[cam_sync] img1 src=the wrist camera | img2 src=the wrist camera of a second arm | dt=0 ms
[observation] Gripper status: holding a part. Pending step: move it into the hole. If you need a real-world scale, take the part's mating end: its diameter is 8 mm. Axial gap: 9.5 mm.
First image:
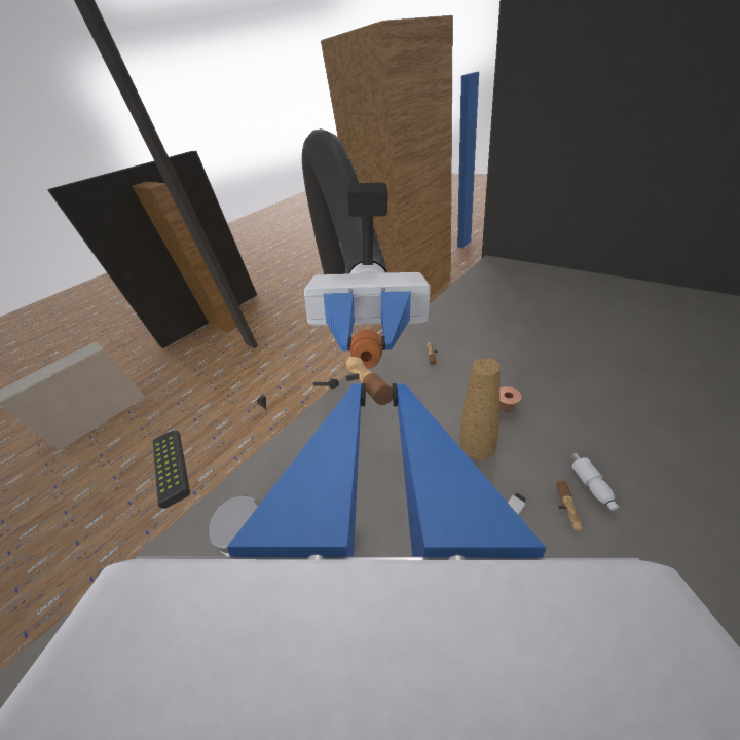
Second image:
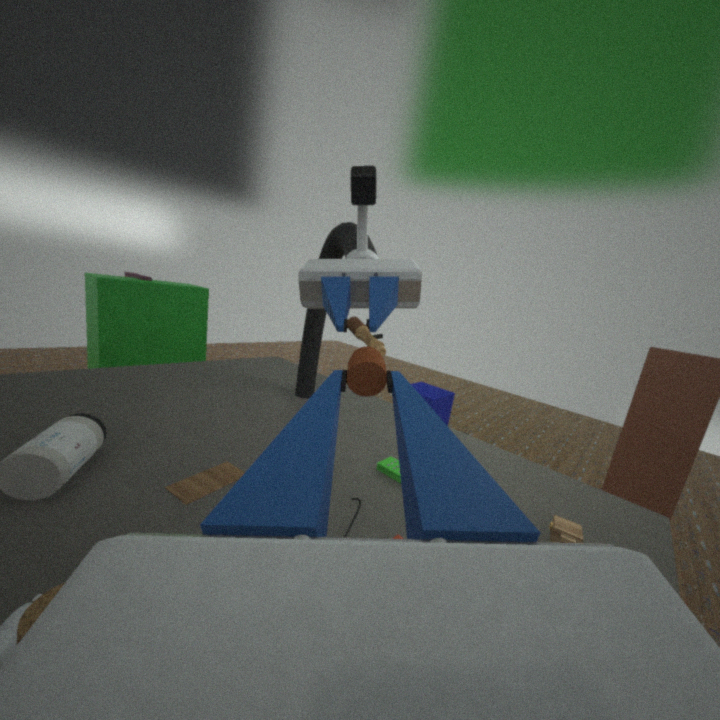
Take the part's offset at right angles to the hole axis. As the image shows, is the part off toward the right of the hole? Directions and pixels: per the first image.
No
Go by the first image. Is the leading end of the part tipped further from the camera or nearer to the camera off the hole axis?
further
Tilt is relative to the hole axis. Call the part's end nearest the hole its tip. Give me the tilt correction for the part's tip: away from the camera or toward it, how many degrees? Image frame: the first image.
Toward the camera, 5°
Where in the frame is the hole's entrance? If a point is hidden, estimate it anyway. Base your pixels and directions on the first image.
[366, 356]
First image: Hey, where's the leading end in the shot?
[351, 361]
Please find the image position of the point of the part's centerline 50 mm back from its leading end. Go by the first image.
[381, 392]
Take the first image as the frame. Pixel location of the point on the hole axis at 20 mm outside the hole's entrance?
[366, 368]
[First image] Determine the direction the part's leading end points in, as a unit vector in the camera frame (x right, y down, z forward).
[-0.38, -0.37, 0.85]
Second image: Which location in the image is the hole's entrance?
[366, 360]
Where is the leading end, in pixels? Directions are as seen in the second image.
[381, 353]
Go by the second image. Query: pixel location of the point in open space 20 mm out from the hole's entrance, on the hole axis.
[366, 347]
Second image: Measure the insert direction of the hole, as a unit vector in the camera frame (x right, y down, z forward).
[-0.01, 0.45, -0.89]
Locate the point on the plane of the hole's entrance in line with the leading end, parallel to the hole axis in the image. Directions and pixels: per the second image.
[382, 359]
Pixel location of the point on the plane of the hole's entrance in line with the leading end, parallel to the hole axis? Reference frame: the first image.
[351, 355]
